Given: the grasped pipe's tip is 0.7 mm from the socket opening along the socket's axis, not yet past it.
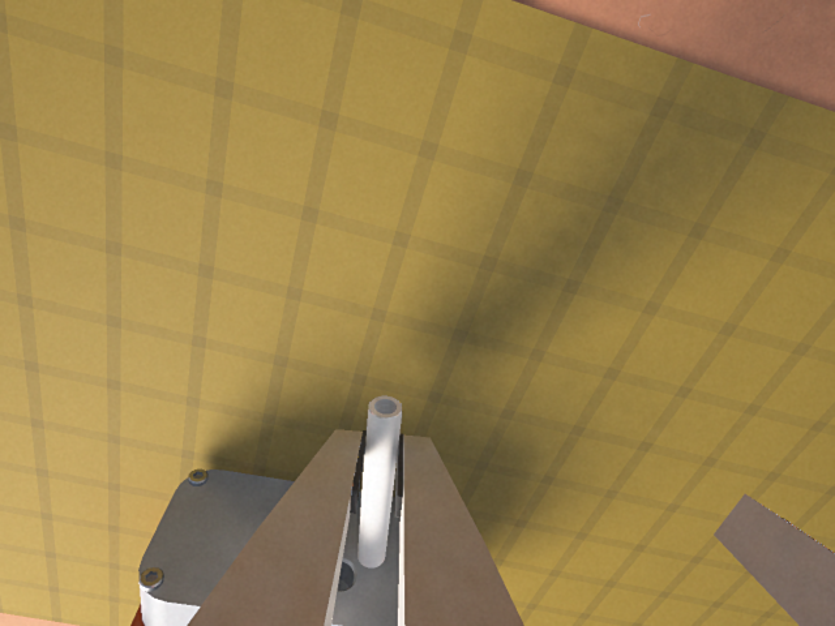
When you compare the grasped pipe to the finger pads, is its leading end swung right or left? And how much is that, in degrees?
0°
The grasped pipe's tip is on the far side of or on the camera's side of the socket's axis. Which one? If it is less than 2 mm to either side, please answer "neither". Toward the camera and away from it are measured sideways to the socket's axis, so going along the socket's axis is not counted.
far side
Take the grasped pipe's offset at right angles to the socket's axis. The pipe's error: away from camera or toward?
Away from the camera.
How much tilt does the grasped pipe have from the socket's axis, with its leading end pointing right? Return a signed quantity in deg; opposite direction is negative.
+6
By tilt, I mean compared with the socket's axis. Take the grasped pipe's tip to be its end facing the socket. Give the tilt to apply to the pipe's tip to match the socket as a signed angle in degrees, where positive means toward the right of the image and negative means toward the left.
-6°
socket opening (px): (339, 574)
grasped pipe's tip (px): (371, 555)
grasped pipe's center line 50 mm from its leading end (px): (381, 446)
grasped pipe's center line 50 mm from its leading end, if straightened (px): (401, 448)
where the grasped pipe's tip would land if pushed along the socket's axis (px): (371, 556)
